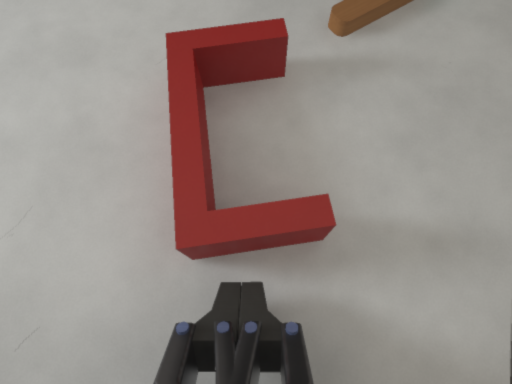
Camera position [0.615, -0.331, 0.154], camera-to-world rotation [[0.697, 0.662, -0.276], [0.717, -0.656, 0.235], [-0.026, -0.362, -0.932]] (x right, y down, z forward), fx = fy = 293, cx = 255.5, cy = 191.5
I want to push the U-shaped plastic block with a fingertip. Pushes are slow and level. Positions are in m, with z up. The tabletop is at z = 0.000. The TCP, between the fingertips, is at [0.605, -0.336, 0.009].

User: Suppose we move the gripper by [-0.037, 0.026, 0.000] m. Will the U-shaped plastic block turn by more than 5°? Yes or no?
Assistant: No
